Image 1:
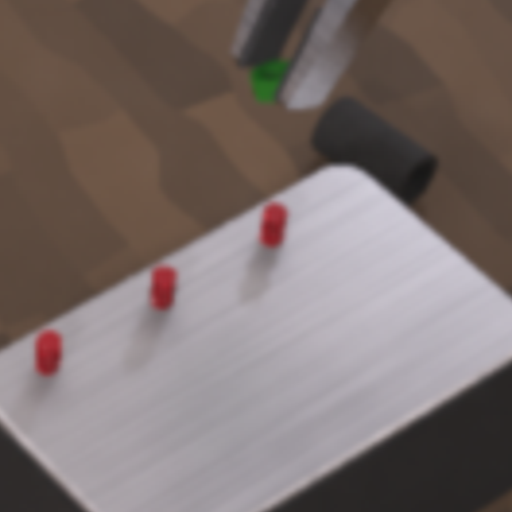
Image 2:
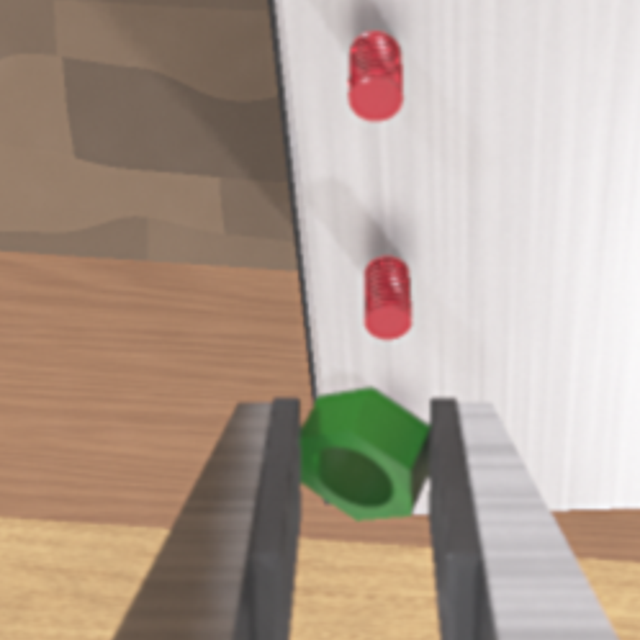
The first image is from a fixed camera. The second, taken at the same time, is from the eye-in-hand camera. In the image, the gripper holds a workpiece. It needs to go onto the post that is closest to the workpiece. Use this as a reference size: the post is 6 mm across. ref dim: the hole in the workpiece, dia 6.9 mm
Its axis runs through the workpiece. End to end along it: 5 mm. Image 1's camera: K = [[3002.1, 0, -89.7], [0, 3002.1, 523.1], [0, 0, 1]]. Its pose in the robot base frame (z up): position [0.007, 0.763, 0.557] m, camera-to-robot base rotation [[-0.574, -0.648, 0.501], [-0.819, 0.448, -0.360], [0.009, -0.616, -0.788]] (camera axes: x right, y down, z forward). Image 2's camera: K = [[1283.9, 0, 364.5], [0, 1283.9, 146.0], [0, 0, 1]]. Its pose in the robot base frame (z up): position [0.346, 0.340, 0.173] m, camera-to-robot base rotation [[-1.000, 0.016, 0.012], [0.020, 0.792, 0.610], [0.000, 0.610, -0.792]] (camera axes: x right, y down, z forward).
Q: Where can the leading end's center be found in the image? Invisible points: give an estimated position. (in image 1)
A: x=276, y=92

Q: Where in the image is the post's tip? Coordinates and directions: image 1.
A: x=275, y=211

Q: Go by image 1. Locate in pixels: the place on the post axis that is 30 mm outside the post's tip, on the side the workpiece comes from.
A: x=289, y=115

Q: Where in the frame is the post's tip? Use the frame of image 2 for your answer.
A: x=375, y=101

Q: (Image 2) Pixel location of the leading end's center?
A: x=376, y=430

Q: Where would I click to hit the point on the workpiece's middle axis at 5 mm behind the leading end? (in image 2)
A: x=353, y=476

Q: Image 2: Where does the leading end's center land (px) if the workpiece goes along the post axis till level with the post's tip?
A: x=374, y=138

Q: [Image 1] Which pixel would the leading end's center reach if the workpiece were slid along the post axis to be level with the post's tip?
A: x=258, y=219

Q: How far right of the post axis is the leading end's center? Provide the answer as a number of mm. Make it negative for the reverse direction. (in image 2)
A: 0

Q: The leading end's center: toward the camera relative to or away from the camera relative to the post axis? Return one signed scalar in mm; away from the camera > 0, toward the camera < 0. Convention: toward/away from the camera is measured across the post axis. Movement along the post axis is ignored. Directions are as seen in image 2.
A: 5

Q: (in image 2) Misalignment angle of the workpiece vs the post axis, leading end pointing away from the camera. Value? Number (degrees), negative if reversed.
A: 0

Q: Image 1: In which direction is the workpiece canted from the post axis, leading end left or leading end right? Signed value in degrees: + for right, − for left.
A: 15

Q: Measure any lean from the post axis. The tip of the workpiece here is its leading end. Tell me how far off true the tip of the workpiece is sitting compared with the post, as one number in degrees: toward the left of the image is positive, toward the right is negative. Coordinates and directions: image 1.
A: -15°
